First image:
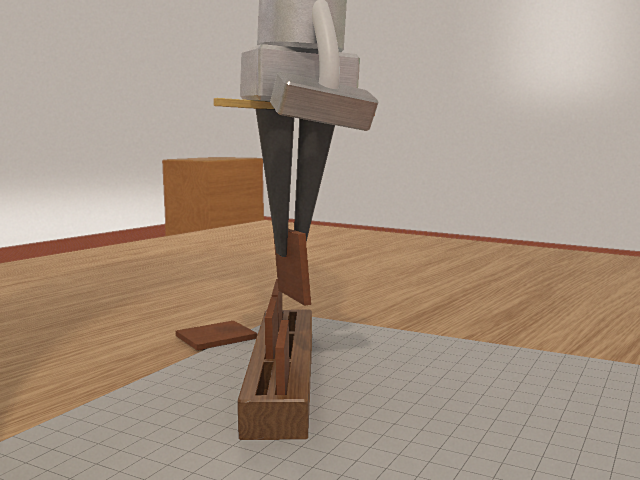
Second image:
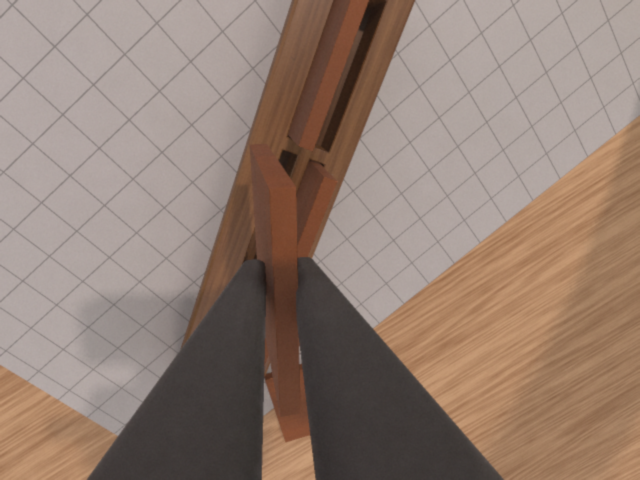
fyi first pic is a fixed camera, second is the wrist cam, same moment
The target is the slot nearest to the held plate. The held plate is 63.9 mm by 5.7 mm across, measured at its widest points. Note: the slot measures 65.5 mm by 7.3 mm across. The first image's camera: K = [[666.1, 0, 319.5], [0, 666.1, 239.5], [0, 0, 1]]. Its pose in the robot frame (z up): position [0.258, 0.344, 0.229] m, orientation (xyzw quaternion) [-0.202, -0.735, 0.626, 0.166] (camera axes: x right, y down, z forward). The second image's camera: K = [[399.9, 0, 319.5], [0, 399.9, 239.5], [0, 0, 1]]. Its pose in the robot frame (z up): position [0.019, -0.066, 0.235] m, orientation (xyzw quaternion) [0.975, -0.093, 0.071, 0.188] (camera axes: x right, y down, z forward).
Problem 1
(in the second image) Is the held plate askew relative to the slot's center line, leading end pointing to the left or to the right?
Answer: Left

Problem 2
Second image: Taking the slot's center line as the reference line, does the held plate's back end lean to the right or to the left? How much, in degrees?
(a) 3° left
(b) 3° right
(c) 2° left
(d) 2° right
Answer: b

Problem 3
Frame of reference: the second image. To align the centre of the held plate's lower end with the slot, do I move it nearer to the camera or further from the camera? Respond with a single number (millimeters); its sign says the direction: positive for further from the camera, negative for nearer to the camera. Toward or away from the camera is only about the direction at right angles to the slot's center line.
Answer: 8.5

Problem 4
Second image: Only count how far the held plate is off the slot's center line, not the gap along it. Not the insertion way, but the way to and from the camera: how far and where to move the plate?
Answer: 8.5 mm farther from the camera

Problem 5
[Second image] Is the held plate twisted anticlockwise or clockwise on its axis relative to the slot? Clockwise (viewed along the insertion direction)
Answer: Anticlockwise

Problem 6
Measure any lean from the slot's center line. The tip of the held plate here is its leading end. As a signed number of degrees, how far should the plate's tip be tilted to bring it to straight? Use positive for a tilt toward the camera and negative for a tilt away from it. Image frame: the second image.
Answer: -2°
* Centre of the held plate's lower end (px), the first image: (294,297)
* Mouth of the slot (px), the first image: (288,345)
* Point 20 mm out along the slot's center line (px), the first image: (287,321)
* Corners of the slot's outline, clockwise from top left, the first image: (285,333), (294,333), (290,358), (281,358)
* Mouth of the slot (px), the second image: (266,218)
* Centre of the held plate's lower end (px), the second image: (263,233)
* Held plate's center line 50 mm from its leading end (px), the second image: (284,306)
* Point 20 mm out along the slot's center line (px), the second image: (269,233)
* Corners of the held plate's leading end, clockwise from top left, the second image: (249,144), (266,143), (274,307), (260,308)
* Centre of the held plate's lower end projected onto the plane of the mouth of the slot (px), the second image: (259,202)
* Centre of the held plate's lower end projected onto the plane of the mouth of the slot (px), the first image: (294,347)

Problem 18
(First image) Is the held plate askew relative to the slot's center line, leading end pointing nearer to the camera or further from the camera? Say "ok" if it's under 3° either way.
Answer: ok

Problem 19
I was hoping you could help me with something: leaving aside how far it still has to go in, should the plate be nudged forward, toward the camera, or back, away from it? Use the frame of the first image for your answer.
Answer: back

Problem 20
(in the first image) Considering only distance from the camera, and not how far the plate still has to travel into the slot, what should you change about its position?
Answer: Move it farther from the camera
